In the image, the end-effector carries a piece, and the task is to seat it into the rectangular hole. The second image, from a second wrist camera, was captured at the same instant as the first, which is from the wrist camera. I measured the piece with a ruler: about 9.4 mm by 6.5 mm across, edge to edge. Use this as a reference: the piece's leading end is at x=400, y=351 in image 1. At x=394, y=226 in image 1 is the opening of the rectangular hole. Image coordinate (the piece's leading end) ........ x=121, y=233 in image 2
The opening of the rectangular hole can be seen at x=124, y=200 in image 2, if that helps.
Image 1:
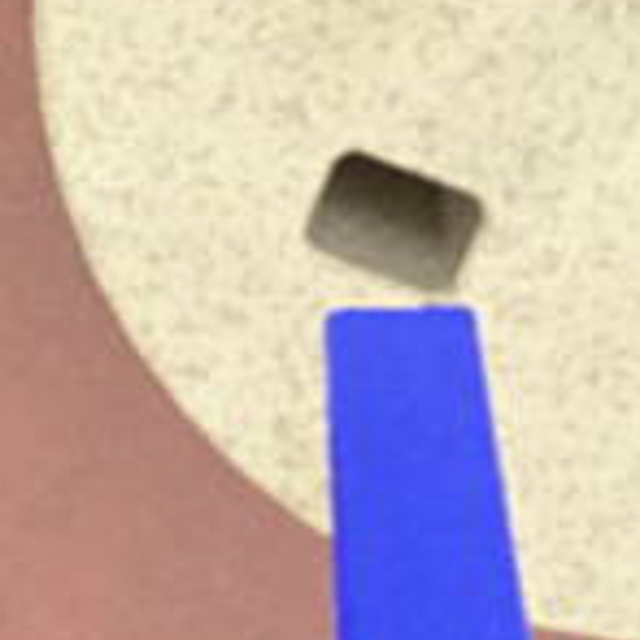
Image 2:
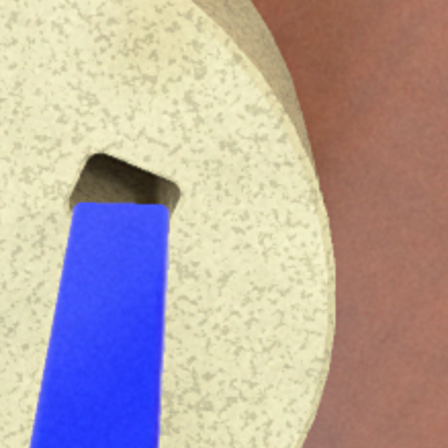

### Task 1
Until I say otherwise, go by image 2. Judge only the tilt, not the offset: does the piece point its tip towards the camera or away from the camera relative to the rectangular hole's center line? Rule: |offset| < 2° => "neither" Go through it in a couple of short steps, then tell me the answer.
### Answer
If it were straight, the piece would be seen about 24° from end-on
It's seen about 23° from end-on
Its tail end leans 24 - 23 = 1° towards the camera, so its tip points away from the camera
So: neither
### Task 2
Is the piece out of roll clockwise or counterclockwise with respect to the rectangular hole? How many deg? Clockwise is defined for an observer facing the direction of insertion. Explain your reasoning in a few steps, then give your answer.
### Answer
Across its tip, its midline runs from x=73, y=231 to x=169, y=234
Matched to the rectangular hole, that would run from x=77, y=214 to x=165, y=252
So it's rolled about 24° counterclockwise
So: Counterclockwise, 24°
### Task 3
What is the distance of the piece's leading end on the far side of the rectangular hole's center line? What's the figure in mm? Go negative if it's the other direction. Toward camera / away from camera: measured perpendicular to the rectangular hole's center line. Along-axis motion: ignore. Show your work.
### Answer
Image 2: tip at x=121, y=233, rectangular hole at x=124, y=200
Image 1: tip at x=400, y=351, rectangular hole at x=394, y=226
Let g be the gap along the axis, d the offset away from image 2's camera, and s the offset to the right in image 2
s ≈ -0.2 mm
In image 2 it looks 3.2 mm out along the axis: 0.39 g + 0.92 d = 3.2
In image 1 it looks 7.7 mm out along the axis: 0.38 g - 0.92 d - 0.03 s = 7.7
Solving: g = 14.1 mm, d = -2.5 mm
So: -2.5
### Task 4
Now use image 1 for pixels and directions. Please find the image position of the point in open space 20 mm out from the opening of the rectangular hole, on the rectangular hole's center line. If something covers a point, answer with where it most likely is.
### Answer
x=397, y=354
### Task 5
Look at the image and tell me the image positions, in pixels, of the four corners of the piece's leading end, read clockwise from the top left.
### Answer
x=322, y=305, x=477, y=301, x=477, y=397, x=324, y=401
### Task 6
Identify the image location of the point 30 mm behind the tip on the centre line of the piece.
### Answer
x=426, y=603
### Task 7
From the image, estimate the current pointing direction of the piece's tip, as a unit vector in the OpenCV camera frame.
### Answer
[-0.07, -0.34, 0.94]
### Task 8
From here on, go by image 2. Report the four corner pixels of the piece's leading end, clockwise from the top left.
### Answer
x=73, y=200, x=169, y=203, x=168, y=264, x=73, y=262
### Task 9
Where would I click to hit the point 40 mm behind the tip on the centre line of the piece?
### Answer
x=97, y=437
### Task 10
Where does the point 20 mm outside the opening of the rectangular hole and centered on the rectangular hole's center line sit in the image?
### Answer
x=122, y=282
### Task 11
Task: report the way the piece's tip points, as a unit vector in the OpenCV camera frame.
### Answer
[0.07, -0.29, 0.95]
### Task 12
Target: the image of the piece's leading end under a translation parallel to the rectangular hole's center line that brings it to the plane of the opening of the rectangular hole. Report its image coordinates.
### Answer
x=122, y=178
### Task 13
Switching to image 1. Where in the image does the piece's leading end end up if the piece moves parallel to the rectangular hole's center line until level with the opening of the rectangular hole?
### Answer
x=397, y=261
